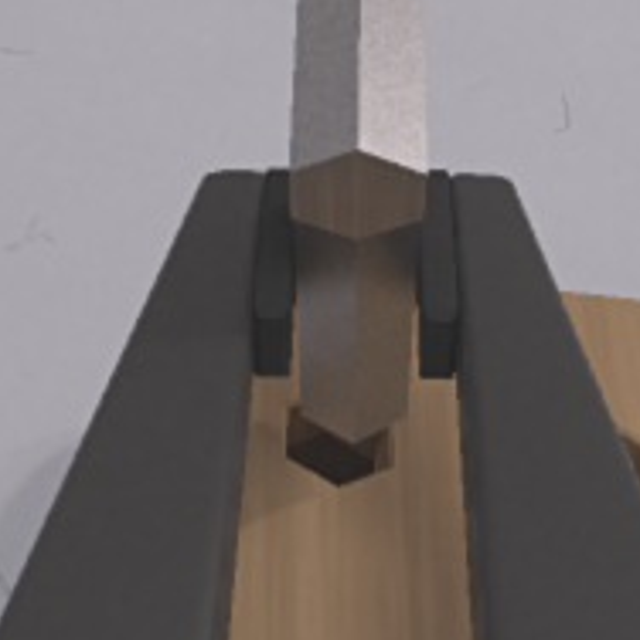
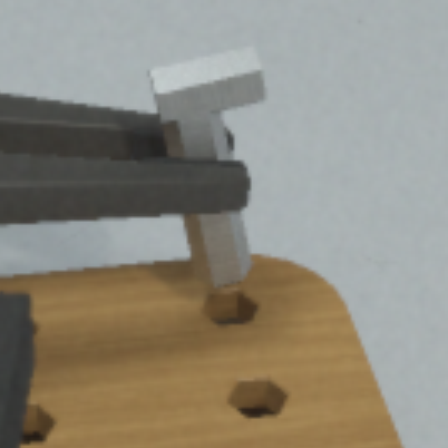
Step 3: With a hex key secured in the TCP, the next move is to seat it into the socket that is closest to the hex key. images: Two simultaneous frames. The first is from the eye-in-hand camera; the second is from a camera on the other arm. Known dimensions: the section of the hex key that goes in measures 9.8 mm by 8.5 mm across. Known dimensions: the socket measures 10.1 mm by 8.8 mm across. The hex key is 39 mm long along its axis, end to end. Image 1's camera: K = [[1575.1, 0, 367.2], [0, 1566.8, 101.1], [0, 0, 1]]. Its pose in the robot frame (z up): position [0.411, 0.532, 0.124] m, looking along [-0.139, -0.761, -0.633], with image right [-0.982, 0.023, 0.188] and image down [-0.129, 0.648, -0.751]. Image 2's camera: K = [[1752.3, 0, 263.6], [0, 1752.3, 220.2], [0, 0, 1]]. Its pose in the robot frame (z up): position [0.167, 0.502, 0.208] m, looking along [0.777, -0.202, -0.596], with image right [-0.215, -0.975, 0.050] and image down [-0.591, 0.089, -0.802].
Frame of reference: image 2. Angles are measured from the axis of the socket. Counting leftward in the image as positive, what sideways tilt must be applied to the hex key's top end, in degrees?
-13°

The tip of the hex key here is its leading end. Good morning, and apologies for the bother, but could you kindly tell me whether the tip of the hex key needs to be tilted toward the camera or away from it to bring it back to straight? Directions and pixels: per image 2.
Away

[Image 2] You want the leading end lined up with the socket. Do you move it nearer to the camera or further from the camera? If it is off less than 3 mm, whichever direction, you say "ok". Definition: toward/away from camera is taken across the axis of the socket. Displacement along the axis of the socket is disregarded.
ok
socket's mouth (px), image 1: (338, 435)
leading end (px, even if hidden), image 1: (354, 392)
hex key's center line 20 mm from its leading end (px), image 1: (356, 256)
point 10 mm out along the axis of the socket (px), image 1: (360, 359)
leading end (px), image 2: (224, 274)
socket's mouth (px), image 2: (229, 306)
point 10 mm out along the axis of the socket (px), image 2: (231, 260)
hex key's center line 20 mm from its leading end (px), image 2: (202, 170)
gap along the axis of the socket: 7.1 mm
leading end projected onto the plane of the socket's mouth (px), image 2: (223, 307)
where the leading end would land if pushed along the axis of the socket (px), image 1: (339, 445)
